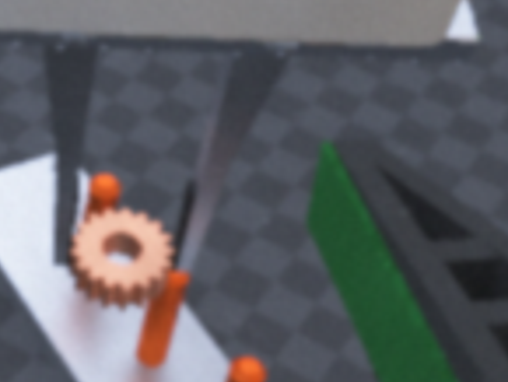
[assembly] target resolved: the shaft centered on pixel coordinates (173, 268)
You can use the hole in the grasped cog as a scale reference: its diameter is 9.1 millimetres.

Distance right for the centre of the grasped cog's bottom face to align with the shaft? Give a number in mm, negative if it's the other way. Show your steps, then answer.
Lower end at (117, 270), shaft at (173, 268)
Gap along the axis ≈ 1.0 mm
Pushed straight on, it lands at (116, 273)
Its miss has a component of 53.5 px left
Scale that way ≈ 4.58 px/mm
Offset = 53.5 / 4.58 = 11.7 mm
Answer: 11.7
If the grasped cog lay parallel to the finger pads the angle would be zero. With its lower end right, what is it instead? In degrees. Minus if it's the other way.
0
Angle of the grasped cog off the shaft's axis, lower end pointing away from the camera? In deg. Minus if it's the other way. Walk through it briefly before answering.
If it were straight, the grasped cog would be seen about 43° from end-on
It's seen about 39° from end-on
Its upper end leans 43 - 39 = 4° toward the camera, so its lower end points away from the camera
Answer: 4
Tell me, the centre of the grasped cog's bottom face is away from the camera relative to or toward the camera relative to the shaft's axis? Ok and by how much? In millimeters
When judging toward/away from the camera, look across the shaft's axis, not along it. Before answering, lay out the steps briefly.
Lower end at (117, 270), shaft at (173, 268)
Gap along the axis ≈ 1.0 mm
Pushed straight on, it lands at (116, 273)
Its miss has a component of 17.8 px toward the camera
Scale that way ≈ 3.29 px/mm
Offset = 17.8 / 3.29 = 5.4 mm
Answer: toward, 5.4 mm
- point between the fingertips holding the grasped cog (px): (119, 262)
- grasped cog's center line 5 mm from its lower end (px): (120, 256)
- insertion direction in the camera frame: [-0.03, 0.66, 0.75]
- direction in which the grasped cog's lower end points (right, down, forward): [0.00, 0.60, 0.80]
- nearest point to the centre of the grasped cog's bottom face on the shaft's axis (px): (173, 265)
